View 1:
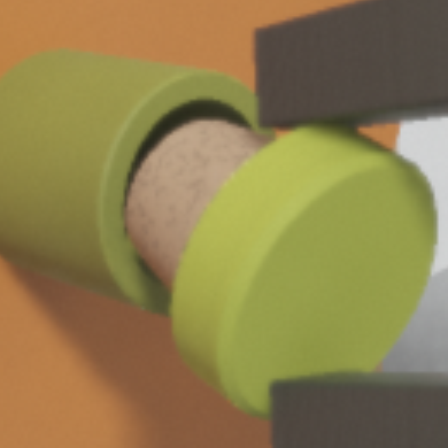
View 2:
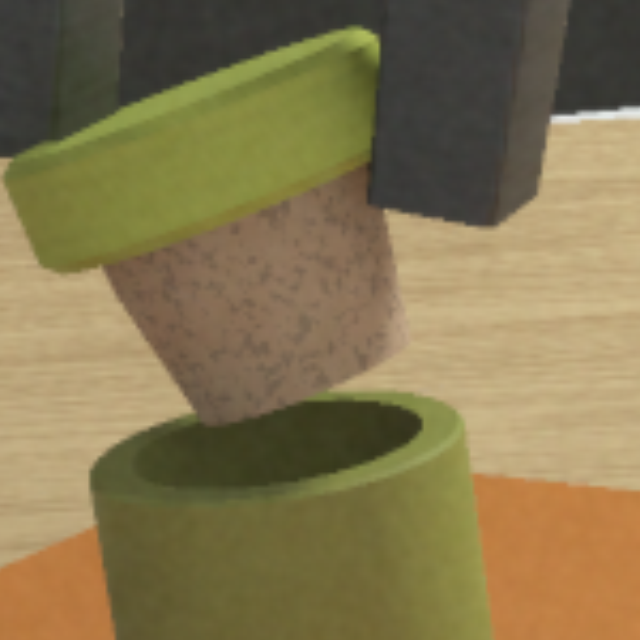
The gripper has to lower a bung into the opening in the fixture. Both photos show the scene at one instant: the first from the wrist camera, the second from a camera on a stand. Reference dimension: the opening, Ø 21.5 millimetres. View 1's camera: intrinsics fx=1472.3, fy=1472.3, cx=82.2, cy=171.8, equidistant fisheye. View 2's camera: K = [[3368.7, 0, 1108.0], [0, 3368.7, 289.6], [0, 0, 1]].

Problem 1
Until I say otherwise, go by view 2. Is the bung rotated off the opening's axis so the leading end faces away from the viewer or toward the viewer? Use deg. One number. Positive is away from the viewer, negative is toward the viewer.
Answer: -7
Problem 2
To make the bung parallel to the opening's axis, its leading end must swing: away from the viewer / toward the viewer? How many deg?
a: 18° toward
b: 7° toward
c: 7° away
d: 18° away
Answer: c
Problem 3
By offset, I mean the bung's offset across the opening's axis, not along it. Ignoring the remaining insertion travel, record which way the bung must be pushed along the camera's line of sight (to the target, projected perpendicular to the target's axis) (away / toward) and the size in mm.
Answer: Toward, 3.8 mm
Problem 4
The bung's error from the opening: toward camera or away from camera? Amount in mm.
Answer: Away from camera, 3.8 mm.
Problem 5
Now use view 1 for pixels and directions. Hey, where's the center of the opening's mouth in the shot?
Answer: [197, 195]
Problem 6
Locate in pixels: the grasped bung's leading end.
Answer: [188, 191]
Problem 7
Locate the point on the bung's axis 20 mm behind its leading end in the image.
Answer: [316, 279]
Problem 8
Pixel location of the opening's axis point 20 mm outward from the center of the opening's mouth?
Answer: [333, 228]
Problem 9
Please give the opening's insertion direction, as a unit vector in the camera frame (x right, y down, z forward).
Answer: [-0.63, -0.16, 0.76]
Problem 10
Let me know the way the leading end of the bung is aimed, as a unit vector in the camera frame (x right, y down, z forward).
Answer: [-0.58, -0.42, 0.70]
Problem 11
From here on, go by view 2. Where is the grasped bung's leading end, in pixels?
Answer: [307, 380]
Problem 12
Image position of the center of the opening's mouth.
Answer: [277, 442]
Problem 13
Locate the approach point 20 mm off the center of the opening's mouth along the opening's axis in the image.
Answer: [239, 183]
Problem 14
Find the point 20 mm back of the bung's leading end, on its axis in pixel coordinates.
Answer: [203, 135]
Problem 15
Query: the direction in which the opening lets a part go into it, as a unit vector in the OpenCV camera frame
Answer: [0.08, 0.96, 0.26]
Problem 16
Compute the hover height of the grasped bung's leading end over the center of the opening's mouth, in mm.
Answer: 3.4 mm
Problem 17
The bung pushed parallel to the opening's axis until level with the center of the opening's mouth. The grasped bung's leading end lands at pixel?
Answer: [313, 423]
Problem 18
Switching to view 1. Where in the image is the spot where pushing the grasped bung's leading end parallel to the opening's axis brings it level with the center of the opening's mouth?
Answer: [167, 186]
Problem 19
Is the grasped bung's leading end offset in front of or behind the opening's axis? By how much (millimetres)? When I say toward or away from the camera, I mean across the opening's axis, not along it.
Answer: in front, 4.8 mm
